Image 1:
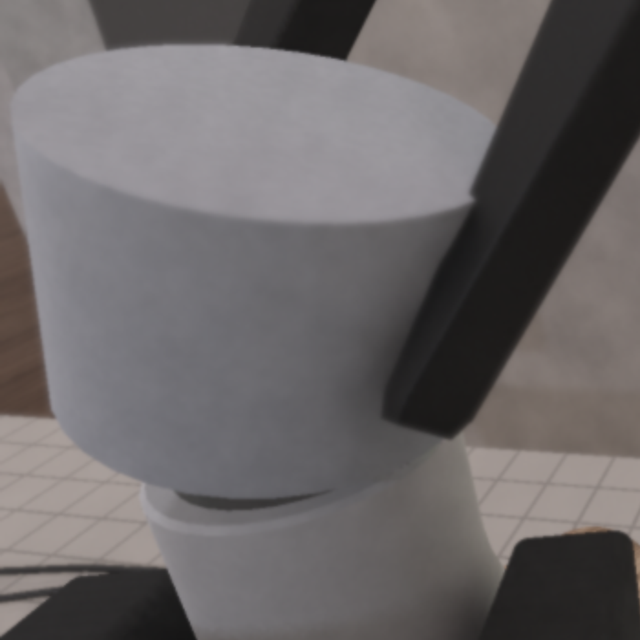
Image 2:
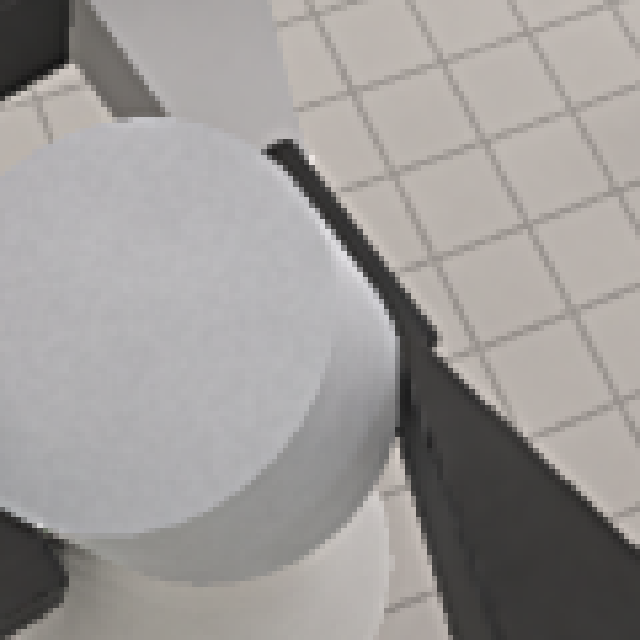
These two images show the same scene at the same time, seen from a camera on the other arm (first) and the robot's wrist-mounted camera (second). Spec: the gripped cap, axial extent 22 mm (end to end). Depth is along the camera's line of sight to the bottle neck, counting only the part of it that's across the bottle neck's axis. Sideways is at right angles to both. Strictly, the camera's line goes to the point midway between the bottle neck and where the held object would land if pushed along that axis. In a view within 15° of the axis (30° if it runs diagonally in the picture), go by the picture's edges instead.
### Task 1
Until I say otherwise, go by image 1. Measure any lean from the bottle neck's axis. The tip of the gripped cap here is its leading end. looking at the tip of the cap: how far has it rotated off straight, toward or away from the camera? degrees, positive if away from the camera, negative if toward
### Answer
+15°
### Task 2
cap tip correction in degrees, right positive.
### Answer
13
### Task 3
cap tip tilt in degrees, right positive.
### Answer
-13
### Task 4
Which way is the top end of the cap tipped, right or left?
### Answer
It's tipped right.
